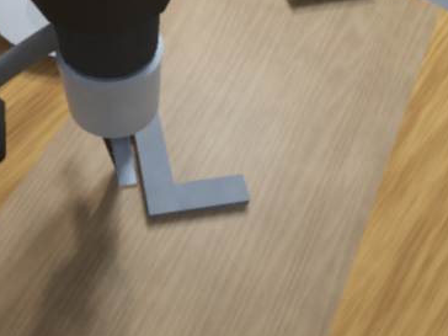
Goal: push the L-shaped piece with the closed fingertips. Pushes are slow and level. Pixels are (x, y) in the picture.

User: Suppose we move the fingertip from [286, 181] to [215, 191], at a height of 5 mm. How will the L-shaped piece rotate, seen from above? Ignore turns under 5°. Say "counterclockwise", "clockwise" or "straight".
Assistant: clockwise
